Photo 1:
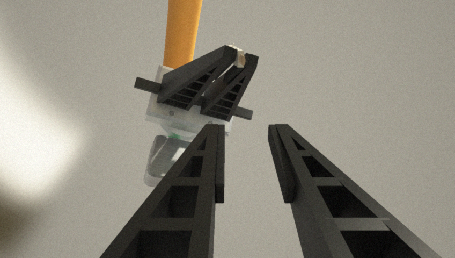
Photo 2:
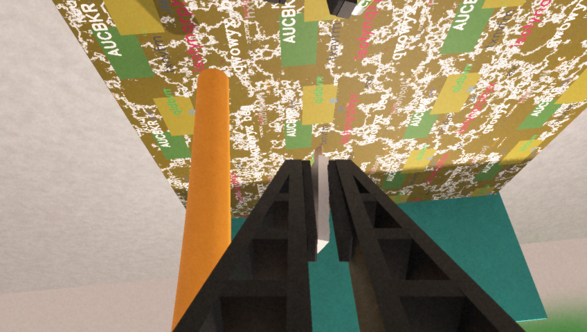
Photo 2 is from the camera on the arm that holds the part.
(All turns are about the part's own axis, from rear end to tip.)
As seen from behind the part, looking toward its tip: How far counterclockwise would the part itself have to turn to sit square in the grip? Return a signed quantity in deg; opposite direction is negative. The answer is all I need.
18.3
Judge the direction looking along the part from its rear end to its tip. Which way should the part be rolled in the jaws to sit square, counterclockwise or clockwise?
Counterclockwise
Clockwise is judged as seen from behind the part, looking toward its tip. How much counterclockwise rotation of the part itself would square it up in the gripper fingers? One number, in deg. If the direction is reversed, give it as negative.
18.3
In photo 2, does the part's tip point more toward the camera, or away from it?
Away
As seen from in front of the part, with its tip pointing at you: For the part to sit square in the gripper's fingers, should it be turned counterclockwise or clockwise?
Clockwise
